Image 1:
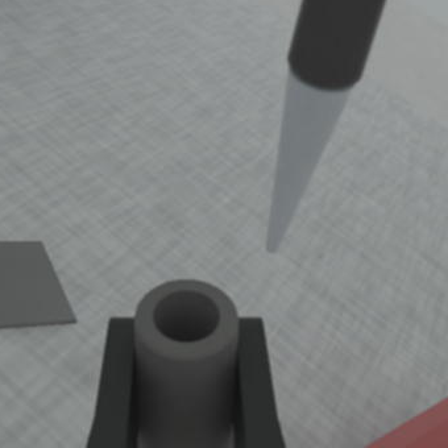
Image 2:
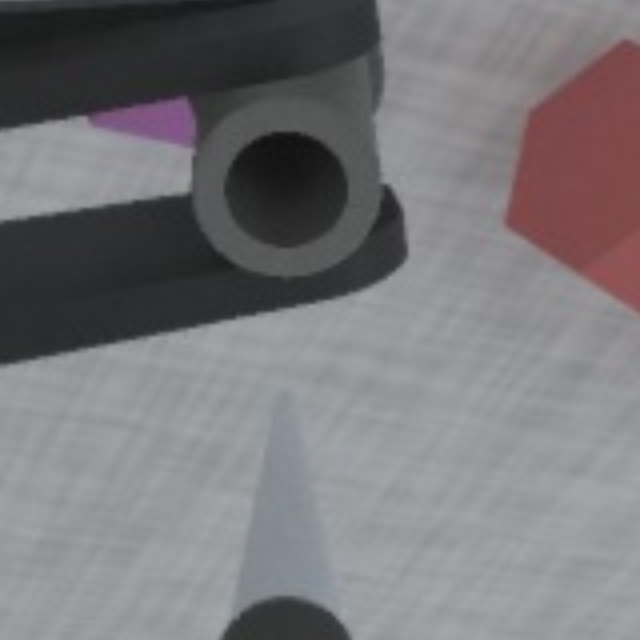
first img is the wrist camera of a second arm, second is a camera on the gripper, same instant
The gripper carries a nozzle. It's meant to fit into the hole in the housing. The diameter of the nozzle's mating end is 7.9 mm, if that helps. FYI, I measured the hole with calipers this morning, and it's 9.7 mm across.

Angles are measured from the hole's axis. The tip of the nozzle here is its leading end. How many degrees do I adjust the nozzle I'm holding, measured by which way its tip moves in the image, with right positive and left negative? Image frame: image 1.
9°
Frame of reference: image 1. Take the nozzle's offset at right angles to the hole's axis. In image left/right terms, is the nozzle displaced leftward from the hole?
No
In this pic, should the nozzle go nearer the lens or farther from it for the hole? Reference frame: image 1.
Farther
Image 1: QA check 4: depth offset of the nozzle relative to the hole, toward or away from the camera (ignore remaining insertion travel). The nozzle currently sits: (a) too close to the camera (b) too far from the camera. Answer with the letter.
a
